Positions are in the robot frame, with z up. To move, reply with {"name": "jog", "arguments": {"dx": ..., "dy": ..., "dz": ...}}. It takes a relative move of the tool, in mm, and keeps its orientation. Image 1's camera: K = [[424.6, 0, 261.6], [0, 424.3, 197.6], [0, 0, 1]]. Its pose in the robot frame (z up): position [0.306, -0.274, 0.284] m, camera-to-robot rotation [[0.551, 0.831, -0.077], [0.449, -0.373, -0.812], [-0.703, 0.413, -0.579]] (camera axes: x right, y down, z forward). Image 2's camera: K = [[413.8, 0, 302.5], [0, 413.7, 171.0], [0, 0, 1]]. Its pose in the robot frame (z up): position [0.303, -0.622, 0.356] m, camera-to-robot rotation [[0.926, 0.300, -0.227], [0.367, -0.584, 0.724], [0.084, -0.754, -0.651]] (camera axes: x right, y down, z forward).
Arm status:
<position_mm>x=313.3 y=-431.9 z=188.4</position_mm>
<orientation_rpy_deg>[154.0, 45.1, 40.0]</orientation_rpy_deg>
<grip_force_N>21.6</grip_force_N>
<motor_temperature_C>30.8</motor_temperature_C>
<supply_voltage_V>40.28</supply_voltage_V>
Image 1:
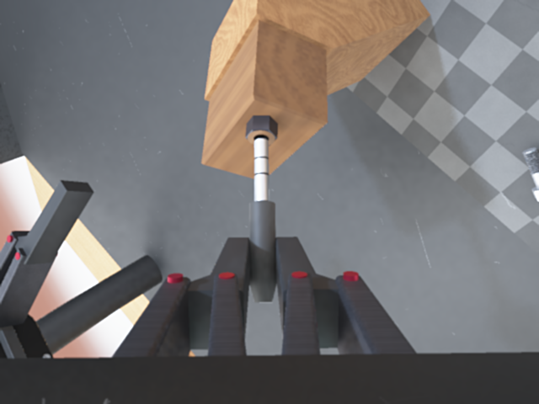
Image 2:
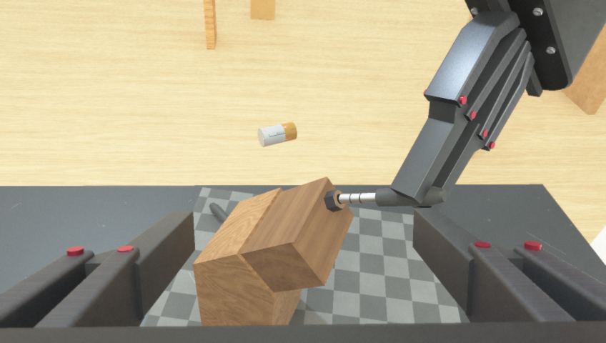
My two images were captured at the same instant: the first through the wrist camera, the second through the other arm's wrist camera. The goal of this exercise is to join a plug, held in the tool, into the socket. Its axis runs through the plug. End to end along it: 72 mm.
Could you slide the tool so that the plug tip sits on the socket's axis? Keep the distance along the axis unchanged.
{"name": "jog", "arguments": {"dx": -0.1, "dy": 0.0, "dz": 0.1}}
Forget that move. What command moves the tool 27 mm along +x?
{"name": "jog", "arguments": {"dx": 27.0, "dy": 0.0, "dz": 0.0}}
